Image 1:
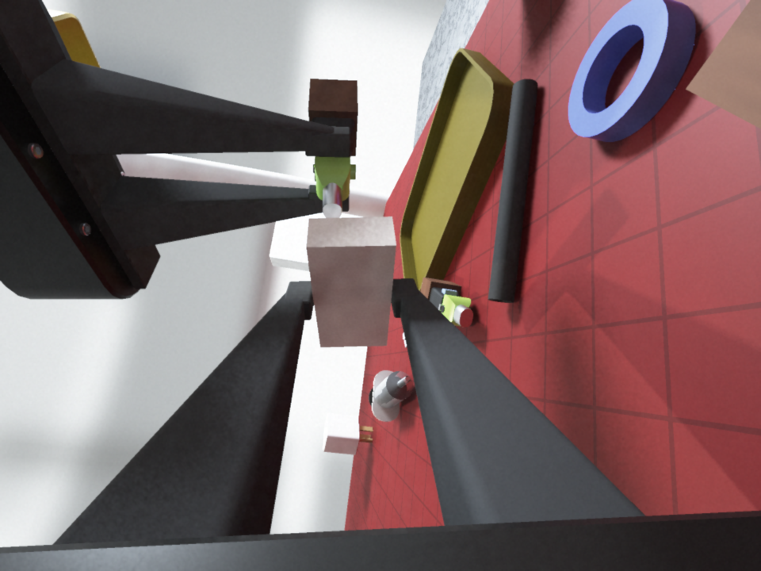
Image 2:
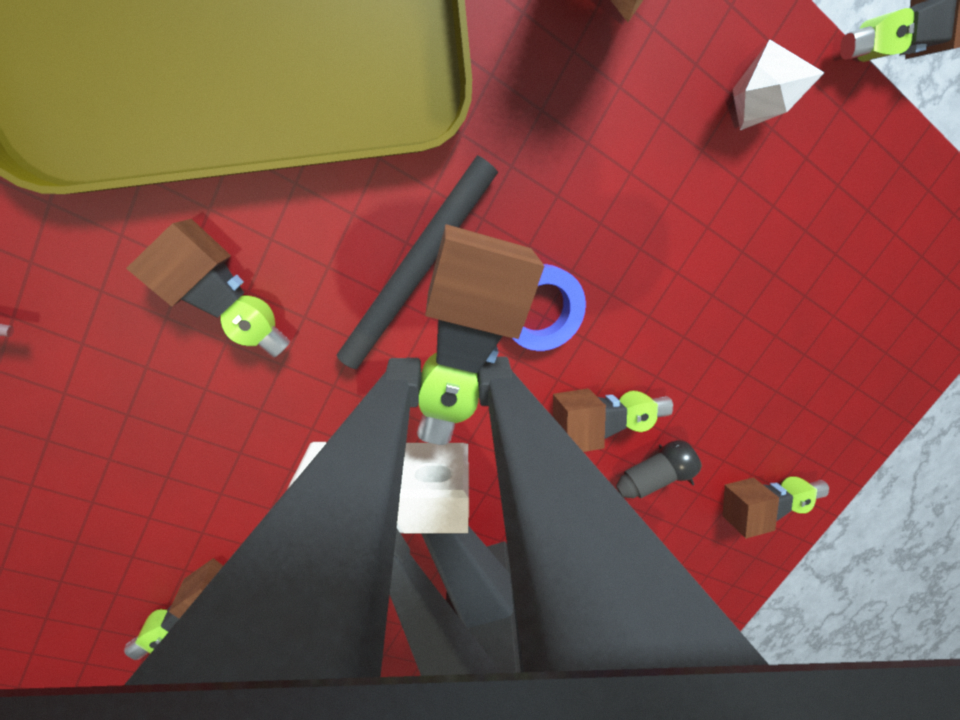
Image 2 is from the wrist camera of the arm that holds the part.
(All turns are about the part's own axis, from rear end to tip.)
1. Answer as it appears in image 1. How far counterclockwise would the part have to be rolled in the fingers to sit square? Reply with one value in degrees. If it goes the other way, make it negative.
0
